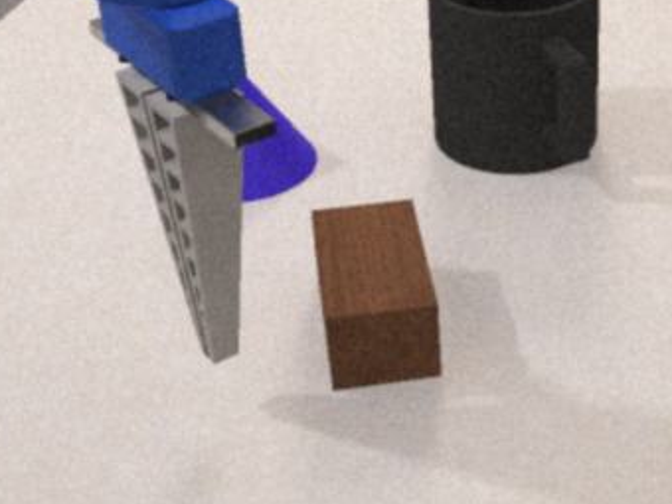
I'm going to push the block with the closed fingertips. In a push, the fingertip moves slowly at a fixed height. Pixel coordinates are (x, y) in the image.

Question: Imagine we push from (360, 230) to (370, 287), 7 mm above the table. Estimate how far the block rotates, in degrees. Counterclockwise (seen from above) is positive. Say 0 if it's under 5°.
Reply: 0
